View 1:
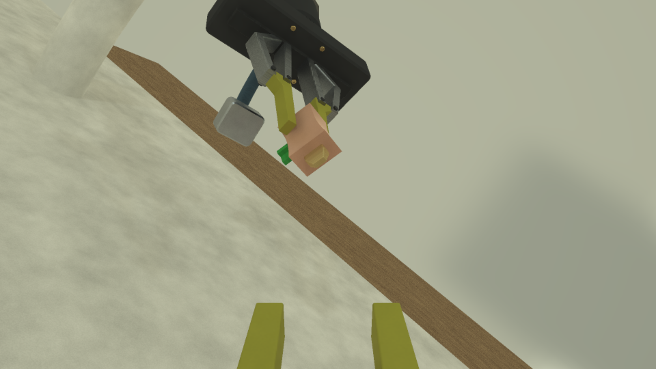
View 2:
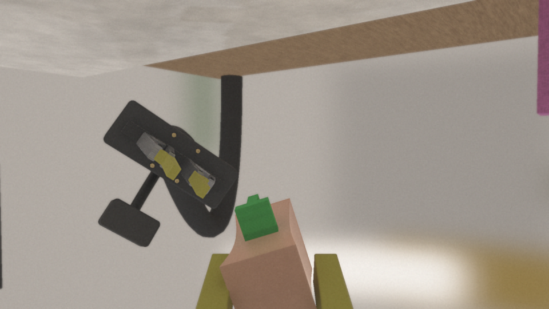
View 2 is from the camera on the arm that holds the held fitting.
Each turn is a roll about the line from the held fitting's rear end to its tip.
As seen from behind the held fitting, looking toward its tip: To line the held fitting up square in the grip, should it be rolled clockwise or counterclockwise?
Clockwise
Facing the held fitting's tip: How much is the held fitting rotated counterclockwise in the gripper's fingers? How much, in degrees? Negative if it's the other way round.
-18
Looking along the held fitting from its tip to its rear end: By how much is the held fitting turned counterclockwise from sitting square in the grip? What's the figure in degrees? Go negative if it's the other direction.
-18
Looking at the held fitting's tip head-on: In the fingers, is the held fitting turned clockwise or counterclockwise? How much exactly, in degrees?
Clockwise, 18°
